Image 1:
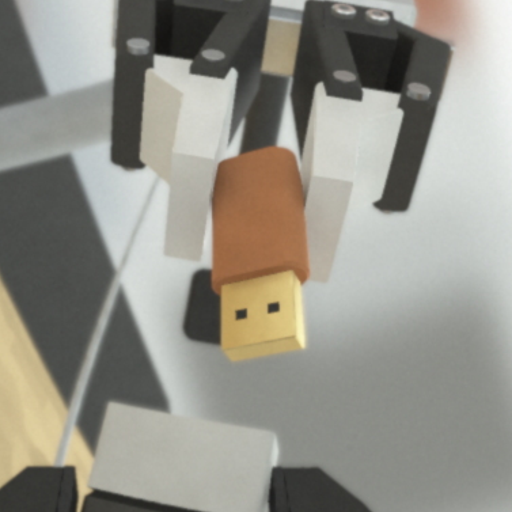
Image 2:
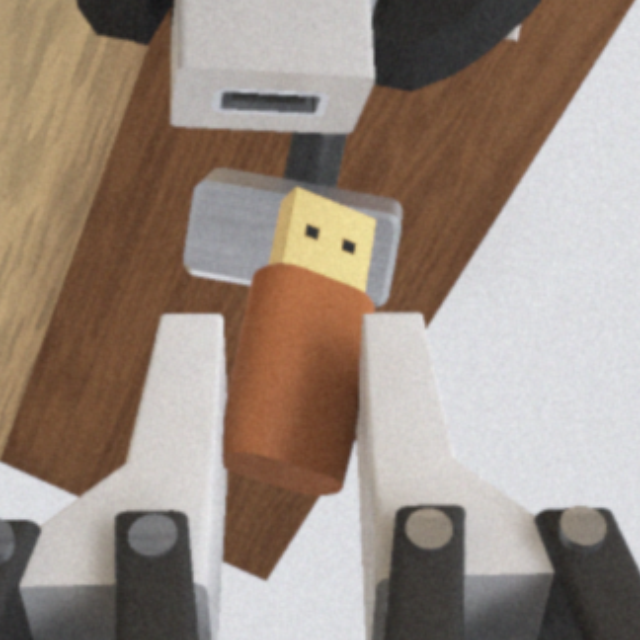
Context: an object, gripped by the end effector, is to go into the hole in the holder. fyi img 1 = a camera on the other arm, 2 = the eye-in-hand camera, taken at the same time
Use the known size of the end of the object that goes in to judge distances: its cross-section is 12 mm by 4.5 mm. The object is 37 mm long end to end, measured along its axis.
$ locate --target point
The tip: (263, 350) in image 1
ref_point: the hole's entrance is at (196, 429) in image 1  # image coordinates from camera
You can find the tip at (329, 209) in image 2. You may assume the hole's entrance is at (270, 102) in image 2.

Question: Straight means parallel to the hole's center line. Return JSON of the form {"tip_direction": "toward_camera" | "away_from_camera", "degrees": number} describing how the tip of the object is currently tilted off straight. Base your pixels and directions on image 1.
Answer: {"tip_direction": "toward_camera", "degrees": 11}
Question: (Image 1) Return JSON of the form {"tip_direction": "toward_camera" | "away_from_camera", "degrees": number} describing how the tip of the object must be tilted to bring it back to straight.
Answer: {"tip_direction": "away_from_camera", "degrees": 11}
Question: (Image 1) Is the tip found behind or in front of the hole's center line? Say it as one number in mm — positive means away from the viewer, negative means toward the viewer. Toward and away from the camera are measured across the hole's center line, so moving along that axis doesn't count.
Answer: -4.6
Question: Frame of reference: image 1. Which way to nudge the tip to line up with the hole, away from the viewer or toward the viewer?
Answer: away
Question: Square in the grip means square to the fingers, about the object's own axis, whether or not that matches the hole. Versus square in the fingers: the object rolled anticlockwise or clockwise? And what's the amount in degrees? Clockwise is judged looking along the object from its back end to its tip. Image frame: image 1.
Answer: clockwise, 26 degrees
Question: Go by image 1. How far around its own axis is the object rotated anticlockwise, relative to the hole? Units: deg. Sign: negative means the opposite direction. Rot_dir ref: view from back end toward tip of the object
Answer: -17
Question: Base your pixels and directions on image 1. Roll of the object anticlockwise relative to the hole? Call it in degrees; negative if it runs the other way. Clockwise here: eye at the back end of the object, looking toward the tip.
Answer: -17
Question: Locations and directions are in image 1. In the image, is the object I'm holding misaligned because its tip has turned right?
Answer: Yes
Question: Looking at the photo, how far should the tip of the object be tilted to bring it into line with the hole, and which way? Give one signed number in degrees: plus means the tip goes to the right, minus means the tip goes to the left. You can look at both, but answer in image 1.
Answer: -11°
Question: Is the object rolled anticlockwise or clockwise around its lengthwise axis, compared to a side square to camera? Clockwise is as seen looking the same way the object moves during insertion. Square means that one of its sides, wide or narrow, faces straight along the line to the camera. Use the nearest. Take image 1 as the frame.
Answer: clockwise
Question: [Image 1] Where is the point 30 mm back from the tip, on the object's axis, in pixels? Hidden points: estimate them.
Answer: (257, 195)
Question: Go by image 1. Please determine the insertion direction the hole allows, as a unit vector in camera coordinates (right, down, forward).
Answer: [-0.21, 0.83, -0.52]
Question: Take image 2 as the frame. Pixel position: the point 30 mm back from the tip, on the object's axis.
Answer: (291, 421)
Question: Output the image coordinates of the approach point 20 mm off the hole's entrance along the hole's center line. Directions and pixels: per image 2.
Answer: (273, 247)
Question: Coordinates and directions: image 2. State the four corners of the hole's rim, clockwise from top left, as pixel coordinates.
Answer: (222, 91), (321, 96), (315, 113), (219, 108)
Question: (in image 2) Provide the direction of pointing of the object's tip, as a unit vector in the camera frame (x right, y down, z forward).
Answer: [0.11, -0.84, 0.52]
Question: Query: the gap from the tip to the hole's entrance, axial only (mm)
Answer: 13.3 mm
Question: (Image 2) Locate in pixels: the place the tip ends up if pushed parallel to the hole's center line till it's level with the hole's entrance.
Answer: (325, 117)
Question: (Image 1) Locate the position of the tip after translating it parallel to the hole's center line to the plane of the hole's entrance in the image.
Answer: (246, 433)
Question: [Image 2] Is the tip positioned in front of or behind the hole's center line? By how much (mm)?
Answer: behind, 4.8 mm
